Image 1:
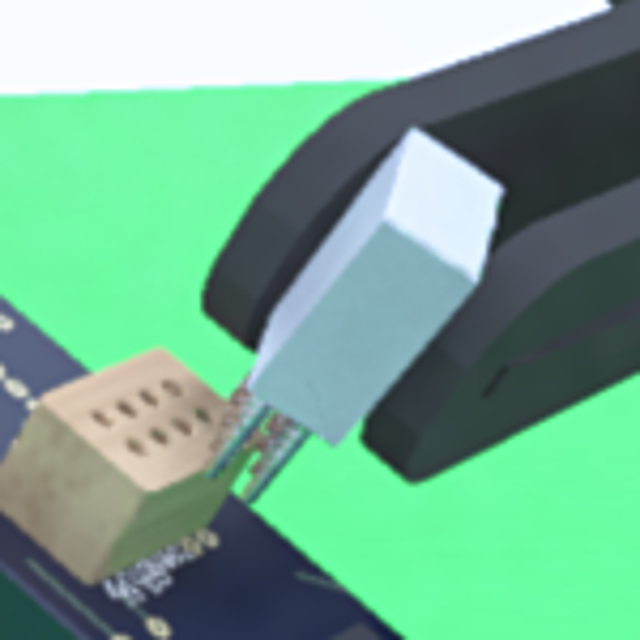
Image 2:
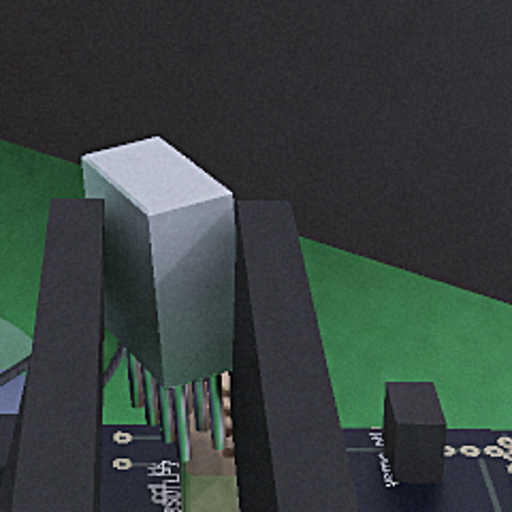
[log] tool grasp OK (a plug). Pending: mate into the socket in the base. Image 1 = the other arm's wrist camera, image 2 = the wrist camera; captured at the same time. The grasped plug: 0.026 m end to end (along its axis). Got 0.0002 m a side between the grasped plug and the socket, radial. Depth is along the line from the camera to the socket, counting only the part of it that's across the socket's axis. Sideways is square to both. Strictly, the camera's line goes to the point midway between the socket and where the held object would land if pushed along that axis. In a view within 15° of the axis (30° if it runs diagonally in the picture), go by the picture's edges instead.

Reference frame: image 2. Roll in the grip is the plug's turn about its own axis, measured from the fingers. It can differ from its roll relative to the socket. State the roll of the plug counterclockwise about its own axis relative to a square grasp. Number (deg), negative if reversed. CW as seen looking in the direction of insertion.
24
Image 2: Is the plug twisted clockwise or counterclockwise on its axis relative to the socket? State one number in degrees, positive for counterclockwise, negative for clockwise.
24
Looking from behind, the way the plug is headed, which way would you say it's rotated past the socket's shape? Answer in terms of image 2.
Counterclockwise.
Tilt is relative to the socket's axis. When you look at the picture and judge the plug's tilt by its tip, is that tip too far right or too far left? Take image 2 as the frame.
The tip is too far right.
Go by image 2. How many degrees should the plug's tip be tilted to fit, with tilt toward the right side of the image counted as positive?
-6°
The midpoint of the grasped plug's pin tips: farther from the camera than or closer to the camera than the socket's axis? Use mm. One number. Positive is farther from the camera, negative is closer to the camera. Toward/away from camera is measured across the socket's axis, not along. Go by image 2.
-3
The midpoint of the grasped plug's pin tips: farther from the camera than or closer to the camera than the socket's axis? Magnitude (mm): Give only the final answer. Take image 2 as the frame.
closer, 3 mm
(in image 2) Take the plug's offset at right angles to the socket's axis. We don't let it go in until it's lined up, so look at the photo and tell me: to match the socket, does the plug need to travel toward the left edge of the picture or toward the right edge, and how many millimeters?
Toward the right edge, 6 mm
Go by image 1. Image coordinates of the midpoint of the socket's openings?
[155, 417]
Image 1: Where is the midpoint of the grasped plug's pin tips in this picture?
[240, 450]
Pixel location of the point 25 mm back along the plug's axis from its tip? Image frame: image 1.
[439, 210]
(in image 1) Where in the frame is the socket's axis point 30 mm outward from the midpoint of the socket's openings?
[358, 96]
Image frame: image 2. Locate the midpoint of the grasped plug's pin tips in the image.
[177, 424]
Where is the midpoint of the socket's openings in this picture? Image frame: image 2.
[244, 421]
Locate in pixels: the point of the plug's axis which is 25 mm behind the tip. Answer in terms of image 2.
[155, 180]
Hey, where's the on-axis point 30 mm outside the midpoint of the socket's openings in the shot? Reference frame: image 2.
[253, 127]
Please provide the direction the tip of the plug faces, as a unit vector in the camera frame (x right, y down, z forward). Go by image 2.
[0.10, 0.95, 0.31]
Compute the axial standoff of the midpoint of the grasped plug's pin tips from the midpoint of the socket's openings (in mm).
1 mm
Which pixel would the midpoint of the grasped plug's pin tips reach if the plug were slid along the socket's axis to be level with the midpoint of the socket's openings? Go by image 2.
[177, 434]
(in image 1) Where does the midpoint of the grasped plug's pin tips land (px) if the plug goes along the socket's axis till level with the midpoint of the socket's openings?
[233, 461]
